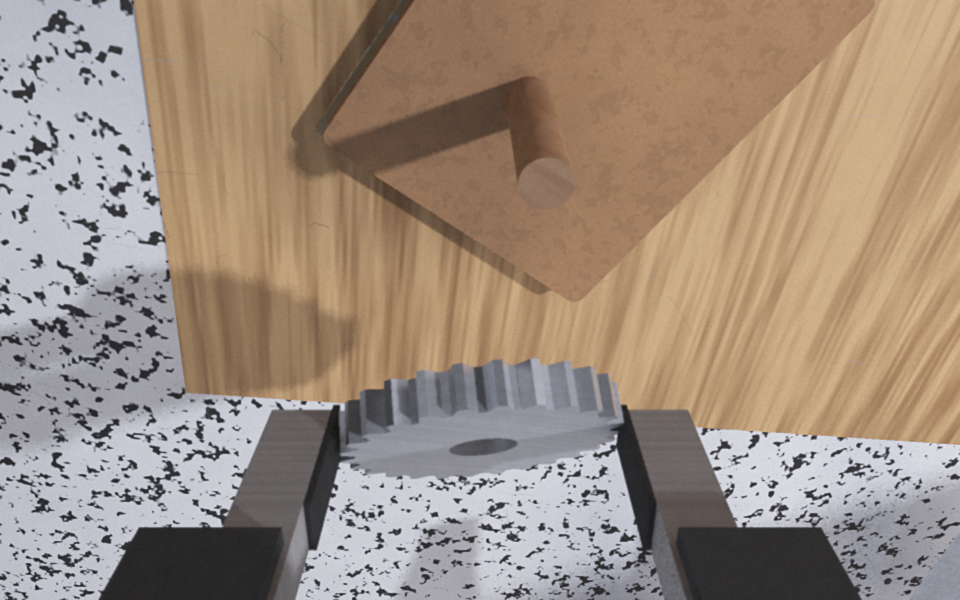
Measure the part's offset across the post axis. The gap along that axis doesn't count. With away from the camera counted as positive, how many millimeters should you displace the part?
-40 mm
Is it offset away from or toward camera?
Away
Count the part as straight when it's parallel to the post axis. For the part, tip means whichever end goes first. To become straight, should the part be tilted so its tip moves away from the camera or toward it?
It should be tilted so its tip moves away from the camera.
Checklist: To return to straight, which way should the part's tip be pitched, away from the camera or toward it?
The tip should be pitched 31° away from the camera.
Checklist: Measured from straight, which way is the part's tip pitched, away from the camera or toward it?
The tip is pitched 31° toward the camera.
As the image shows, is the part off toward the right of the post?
No
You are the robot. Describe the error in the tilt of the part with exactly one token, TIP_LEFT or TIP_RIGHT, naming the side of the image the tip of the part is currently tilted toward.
TIP_LEFT
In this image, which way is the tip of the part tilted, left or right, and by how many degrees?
Left, 2 degrees
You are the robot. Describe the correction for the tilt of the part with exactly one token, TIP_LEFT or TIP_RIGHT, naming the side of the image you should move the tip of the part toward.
TIP_RIGHT
